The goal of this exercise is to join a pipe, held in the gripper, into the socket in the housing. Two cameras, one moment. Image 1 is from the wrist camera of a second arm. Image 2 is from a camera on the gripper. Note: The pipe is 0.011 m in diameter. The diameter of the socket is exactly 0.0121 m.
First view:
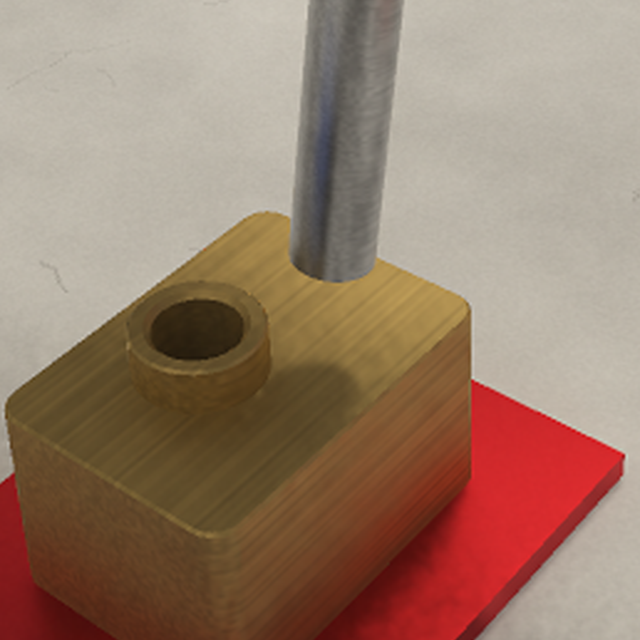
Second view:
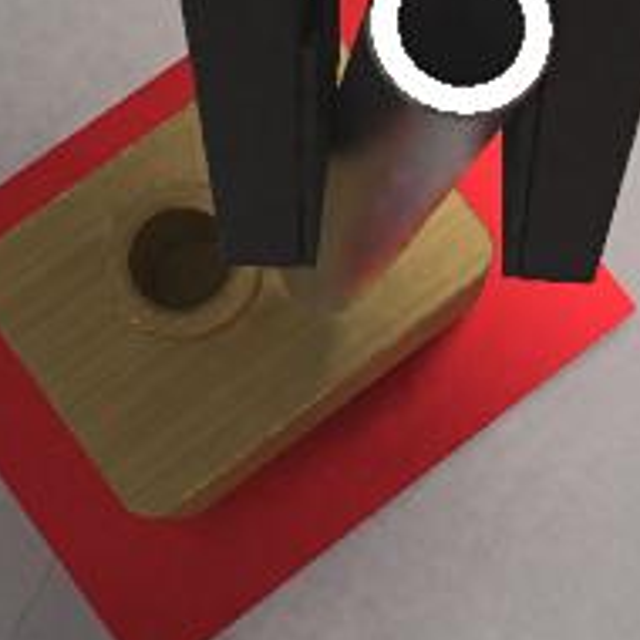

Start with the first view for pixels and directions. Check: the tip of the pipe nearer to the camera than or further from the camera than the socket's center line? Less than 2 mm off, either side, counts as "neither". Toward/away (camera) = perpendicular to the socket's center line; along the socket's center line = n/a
neither
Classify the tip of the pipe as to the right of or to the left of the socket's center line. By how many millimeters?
18 mm right
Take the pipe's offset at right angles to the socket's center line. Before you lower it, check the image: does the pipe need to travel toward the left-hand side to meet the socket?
Yes
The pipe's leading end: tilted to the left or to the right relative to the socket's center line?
Left
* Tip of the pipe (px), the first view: (332, 255)
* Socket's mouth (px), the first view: (196, 324)
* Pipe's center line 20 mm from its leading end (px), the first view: (344, 119)
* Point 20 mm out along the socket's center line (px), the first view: (184, 195)
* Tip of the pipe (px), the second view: (329, 264)
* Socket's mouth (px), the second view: (180, 256)
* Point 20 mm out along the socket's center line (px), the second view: (156, 226)
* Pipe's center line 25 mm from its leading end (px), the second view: (350, 225)
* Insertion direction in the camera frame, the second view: [-0.06, 0.22, 0.97]
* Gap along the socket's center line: 9 mm
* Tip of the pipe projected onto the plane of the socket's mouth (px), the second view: (332, 275)
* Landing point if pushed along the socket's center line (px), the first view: (334, 309)
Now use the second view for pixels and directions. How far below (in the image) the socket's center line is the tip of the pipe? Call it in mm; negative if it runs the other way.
+2
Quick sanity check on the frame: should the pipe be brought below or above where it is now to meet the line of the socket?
Above
